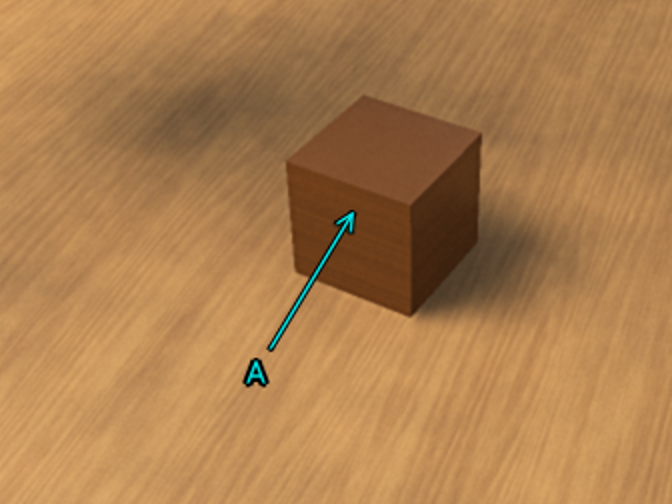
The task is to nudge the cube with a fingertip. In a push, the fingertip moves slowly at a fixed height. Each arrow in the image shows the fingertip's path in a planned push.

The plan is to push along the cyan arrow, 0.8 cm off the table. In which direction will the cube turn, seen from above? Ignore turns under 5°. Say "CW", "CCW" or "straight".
CW
